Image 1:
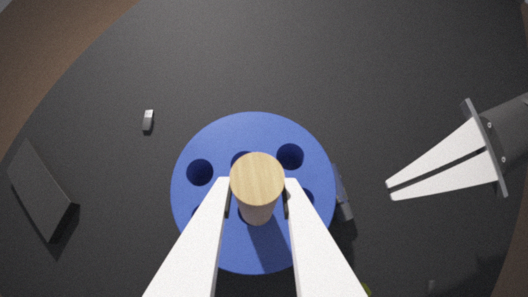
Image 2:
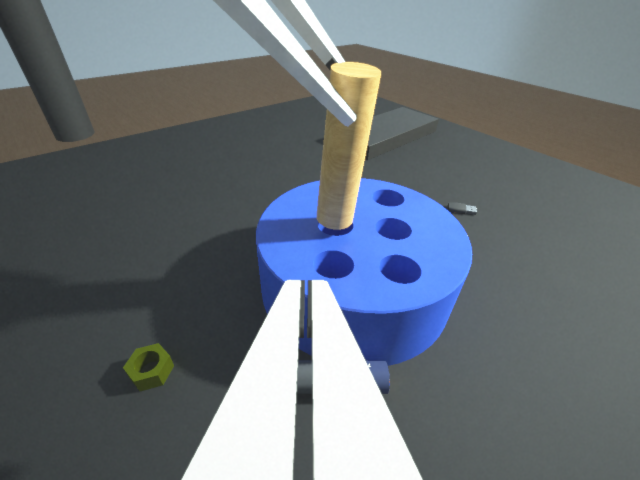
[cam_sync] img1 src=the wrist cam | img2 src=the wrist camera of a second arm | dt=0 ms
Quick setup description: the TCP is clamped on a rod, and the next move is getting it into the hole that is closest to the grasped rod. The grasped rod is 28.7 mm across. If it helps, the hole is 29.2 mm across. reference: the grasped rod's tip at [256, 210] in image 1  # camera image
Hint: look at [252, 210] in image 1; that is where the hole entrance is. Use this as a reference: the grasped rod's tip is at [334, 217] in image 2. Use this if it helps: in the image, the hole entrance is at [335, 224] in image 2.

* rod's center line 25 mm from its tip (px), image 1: [256, 205]
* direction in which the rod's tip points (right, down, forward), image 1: [-0.03, 0.39, 0.92]
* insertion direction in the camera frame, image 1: [0.01, 0.33, 0.94]
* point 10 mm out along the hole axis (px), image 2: [336, 214]
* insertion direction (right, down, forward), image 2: [-0.03, 0.77, 0.64]
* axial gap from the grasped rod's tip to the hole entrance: 0.0098 m
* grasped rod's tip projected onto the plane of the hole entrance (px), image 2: [333, 227]
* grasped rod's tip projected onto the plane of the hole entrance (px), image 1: [257, 211]
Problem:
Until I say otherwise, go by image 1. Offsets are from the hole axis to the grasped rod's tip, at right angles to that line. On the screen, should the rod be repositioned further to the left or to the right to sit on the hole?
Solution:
It should be repositioned further to the left.
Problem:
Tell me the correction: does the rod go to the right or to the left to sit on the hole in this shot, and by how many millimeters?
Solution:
To the left, 4.2 millimeters
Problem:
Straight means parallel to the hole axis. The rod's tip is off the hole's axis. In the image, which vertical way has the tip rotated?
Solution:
Down
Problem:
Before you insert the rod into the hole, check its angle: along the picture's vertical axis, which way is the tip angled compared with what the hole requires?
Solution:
Down
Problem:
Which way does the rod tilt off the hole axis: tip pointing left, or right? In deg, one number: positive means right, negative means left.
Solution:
-2
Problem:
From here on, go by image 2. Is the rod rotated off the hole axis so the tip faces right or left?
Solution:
left
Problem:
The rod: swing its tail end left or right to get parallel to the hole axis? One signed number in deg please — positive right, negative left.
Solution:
-3
